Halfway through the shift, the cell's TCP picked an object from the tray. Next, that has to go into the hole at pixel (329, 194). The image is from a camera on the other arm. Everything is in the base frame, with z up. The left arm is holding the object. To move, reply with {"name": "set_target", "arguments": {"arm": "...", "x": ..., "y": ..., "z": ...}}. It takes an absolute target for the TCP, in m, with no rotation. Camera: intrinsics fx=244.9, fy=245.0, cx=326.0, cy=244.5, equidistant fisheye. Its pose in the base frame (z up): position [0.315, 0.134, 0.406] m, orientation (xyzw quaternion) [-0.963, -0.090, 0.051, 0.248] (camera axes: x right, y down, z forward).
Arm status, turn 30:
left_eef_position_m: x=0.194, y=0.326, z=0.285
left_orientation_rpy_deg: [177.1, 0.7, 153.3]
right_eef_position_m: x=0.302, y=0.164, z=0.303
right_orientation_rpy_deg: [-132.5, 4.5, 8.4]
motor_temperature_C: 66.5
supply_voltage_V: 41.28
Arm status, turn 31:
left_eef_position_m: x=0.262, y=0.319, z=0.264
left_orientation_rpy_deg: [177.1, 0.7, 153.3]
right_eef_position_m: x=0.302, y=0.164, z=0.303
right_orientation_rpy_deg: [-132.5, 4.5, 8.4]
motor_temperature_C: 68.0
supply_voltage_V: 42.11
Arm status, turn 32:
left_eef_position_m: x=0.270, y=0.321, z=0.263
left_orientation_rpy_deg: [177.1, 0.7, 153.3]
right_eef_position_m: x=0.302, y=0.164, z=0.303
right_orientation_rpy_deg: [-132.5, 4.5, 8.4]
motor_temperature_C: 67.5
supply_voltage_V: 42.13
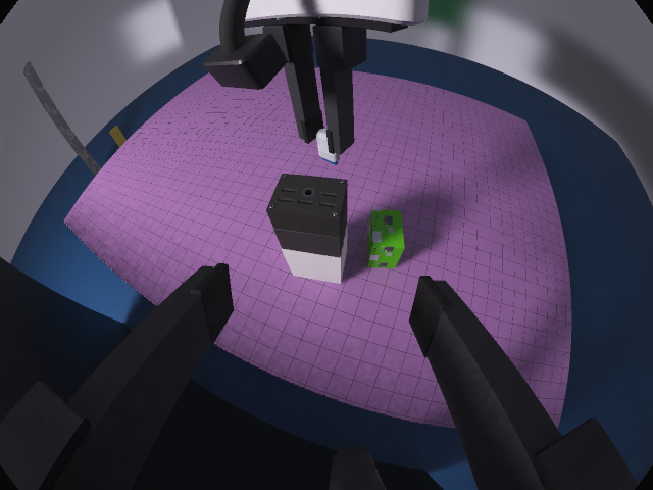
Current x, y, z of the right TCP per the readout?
x=0.302, y=0.164, z=0.303
